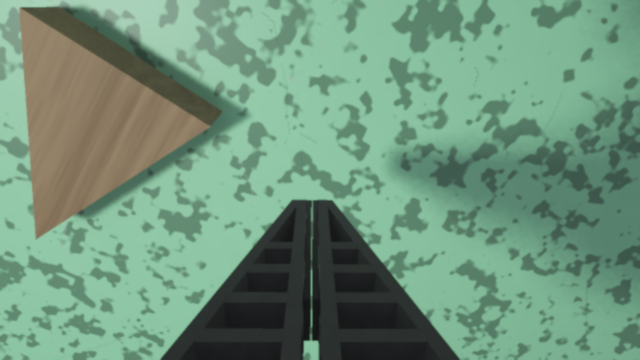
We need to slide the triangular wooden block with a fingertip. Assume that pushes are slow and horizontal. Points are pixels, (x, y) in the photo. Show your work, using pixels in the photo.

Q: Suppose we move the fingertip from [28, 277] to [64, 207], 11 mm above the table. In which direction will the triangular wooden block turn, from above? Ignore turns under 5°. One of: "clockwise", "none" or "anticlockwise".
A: Center of mass: [103, 124]
Looking along the push, its line passes 1 mm right of the center of mass.
That leaves almost no lever to turn it.
Answer: none
